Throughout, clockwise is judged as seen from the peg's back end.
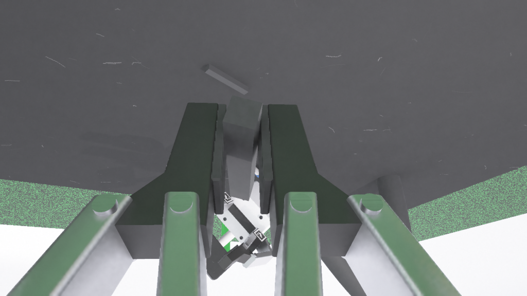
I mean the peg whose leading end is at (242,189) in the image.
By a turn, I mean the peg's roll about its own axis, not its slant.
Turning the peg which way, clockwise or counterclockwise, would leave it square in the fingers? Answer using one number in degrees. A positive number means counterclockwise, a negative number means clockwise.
16
